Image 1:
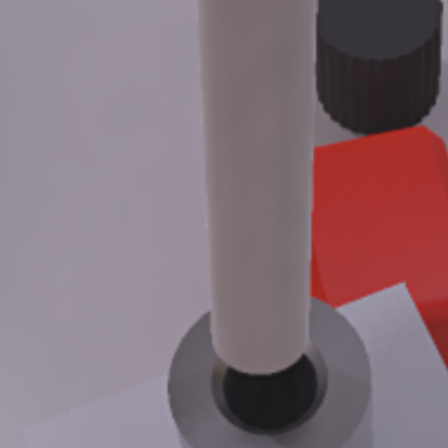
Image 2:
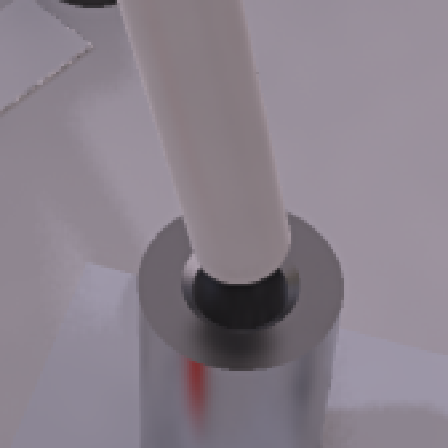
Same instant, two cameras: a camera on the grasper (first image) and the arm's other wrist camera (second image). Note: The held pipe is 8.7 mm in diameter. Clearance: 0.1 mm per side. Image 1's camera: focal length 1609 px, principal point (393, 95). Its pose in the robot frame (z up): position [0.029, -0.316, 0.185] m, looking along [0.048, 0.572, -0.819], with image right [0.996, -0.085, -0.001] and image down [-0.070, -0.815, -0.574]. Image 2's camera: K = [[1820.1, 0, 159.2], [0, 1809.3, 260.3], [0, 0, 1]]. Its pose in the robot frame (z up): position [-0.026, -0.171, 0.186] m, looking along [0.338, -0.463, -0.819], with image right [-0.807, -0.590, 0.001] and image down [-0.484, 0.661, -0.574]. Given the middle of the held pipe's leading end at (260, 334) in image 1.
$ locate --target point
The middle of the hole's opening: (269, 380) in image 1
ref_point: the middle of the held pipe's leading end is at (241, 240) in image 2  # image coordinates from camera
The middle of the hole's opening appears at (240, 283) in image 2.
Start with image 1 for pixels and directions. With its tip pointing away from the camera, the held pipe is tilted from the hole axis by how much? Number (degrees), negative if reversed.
-10

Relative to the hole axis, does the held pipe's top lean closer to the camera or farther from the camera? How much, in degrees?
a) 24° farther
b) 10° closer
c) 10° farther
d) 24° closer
c

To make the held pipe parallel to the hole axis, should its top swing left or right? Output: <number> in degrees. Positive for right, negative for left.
-5

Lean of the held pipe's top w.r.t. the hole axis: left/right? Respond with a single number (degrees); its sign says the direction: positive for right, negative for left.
5

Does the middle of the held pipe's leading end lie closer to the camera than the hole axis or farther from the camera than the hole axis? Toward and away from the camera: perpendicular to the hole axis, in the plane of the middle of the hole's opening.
Farther

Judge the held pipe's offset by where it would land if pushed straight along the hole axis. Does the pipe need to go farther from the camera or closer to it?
Closer to the camera, by 0.8 mm.
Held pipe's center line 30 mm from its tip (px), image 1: (257, 94)
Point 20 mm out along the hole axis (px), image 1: (254, 276)
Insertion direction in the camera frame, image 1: [0.00, 0.57, 0.82]
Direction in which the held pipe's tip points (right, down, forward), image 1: [-0.05, 0.72, 0.70]
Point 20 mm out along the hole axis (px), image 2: (249, 148)
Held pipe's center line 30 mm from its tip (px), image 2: (191, 44)
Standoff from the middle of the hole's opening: 7.9 mm
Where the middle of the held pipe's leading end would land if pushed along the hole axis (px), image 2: (238, 290)
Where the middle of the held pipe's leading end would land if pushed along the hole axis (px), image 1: (266, 372)

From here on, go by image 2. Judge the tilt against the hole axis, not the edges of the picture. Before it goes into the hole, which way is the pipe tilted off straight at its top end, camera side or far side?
Camera side

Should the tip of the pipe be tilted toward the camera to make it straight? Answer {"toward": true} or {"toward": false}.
{"toward": true}
